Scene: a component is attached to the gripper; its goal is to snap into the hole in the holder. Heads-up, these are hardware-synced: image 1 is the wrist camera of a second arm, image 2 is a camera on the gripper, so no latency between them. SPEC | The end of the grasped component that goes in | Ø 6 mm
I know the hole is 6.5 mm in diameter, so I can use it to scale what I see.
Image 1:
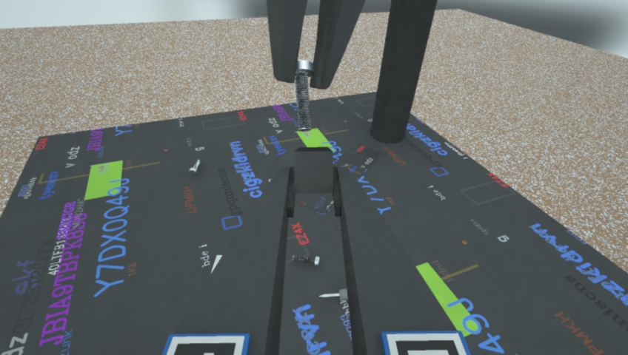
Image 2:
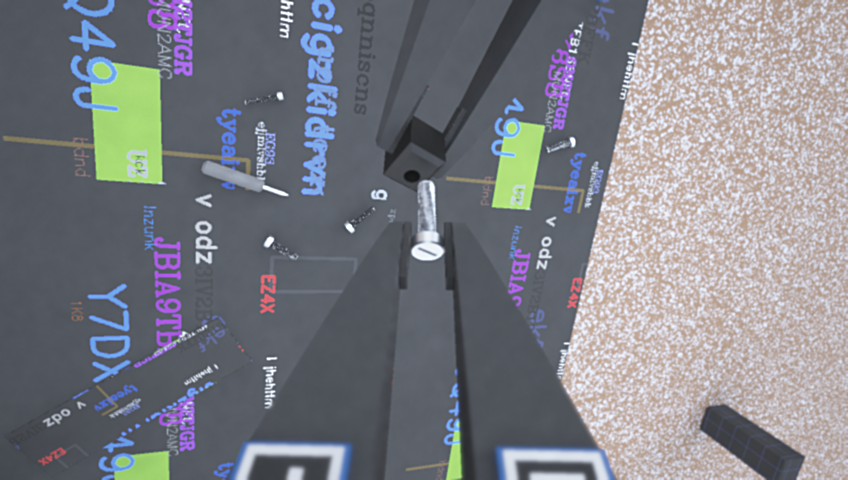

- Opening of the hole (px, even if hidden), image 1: [312, 148]
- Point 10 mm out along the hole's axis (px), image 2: [411, 194]
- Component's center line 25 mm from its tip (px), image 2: [427, 241]
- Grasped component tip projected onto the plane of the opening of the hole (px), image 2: [426, 171]
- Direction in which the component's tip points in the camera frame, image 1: [0.07, 1.00, -0.05]

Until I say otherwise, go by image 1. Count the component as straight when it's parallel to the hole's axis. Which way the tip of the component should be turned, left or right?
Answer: It should be turned to the left.

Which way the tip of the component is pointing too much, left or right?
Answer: It points too much to the right.
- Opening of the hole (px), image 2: [412, 176]

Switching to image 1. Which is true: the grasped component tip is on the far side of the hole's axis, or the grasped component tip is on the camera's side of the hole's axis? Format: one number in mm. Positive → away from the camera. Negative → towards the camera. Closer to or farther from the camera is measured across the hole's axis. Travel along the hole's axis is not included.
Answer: -5
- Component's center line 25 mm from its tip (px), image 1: [301, 74]
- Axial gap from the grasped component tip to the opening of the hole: 8 mm
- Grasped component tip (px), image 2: [426, 185]
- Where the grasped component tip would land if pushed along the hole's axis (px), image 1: [305, 147]
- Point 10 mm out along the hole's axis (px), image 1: [311, 126]

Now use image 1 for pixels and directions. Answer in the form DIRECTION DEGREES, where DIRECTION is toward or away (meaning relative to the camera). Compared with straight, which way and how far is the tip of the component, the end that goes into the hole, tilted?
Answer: toward 4

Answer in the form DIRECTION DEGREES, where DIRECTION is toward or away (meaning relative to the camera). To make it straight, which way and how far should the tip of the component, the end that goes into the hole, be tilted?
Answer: away 4
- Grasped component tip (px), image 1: [304, 130]

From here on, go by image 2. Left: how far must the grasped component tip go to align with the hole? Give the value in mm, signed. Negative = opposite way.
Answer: 5

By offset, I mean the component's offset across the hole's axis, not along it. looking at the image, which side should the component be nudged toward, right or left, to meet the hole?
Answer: left

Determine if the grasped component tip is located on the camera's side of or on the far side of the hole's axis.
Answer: Camera's side

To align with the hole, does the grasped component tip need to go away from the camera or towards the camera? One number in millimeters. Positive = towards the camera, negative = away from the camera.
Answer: -2
